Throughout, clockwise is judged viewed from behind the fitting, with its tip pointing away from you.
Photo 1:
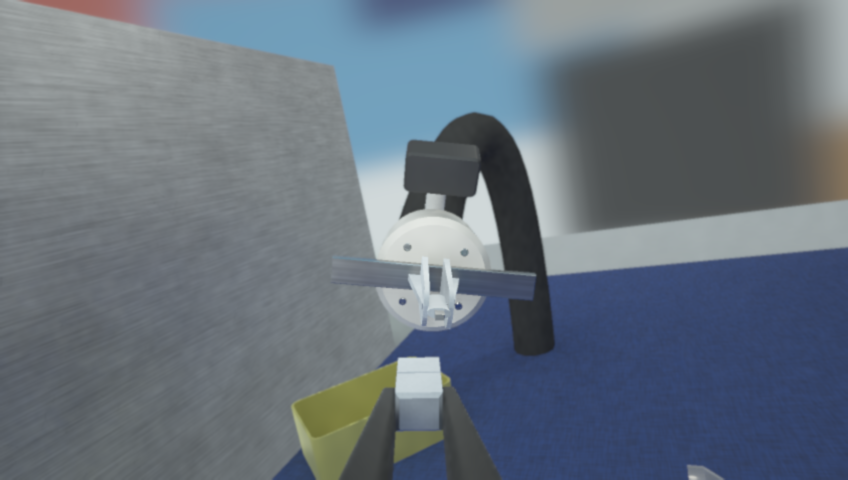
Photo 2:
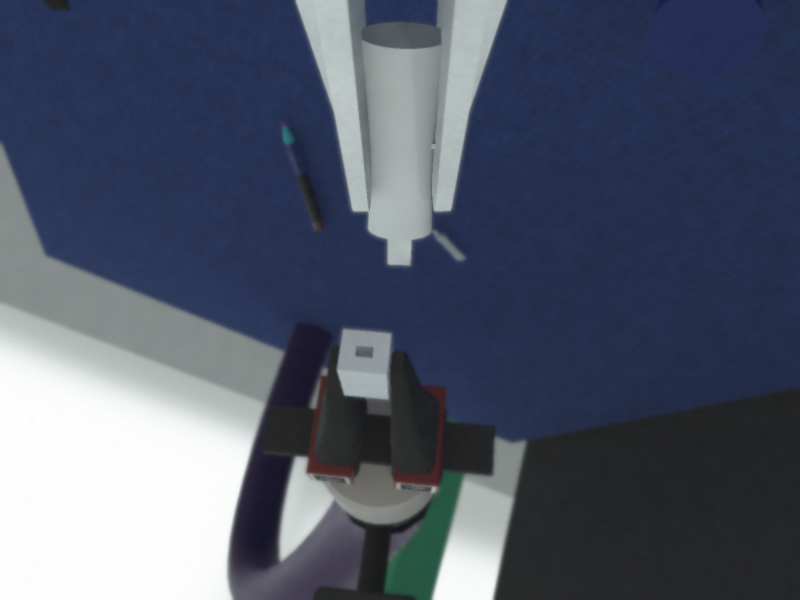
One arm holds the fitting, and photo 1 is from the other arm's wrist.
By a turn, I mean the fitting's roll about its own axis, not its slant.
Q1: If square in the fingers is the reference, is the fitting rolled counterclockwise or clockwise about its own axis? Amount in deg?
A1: Clockwise, 2.0°
